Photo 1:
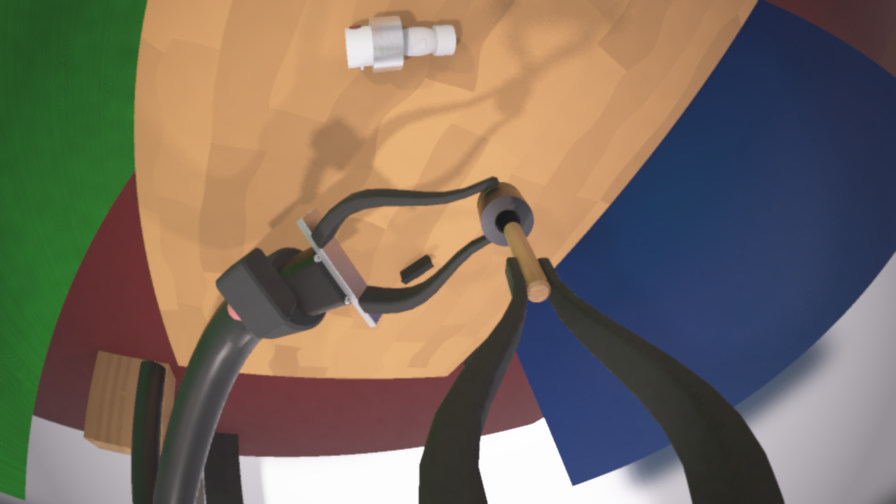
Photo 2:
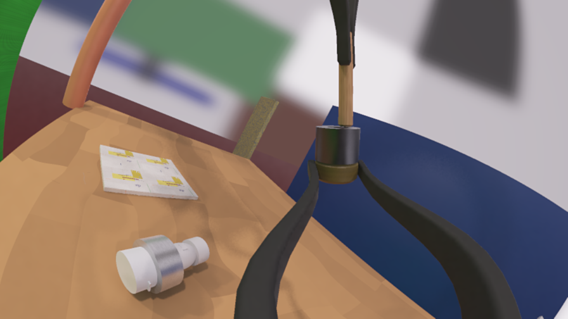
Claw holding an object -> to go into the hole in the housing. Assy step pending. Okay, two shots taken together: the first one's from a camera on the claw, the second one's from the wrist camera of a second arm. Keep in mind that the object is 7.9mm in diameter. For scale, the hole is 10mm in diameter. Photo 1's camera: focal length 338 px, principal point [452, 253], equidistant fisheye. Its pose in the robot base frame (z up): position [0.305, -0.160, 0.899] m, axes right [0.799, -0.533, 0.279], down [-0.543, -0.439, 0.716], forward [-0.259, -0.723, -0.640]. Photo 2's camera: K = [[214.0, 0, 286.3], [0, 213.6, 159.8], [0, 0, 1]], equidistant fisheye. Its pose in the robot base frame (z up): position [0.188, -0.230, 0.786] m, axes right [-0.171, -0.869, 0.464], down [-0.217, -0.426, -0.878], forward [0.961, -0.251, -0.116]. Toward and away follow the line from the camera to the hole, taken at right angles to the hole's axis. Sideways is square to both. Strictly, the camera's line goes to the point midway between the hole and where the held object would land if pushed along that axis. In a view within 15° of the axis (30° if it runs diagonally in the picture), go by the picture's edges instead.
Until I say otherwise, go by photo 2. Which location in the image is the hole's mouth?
[338, 127]
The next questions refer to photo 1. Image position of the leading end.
[512, 229]
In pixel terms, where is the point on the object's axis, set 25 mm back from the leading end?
[522, 253]
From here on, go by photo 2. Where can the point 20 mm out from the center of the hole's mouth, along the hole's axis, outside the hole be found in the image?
[338, 90]
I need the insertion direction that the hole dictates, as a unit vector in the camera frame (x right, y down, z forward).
[0.00, 0.98, 0.22]
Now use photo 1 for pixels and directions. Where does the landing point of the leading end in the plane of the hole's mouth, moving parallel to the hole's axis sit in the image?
[512, 229]
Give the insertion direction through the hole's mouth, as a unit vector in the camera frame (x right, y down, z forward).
[0.00, -0.42, 0.91]
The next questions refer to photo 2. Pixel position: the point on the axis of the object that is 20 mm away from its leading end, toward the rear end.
[345, 89]
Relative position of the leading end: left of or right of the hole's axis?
Right
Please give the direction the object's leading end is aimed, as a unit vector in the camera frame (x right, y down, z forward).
[0.00, 0.98, 0.22]
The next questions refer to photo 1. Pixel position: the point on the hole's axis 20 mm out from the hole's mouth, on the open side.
[515, 239]
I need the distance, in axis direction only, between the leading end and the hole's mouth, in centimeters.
0.05
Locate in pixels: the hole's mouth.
[507, 221]
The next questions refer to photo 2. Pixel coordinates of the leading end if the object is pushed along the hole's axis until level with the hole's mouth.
[345, 127]
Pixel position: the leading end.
[345, 126]
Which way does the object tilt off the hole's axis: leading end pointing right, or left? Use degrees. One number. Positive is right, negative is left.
0
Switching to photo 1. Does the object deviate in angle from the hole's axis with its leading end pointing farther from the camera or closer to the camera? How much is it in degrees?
0 degrees
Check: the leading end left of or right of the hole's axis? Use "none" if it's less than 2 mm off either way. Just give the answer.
none
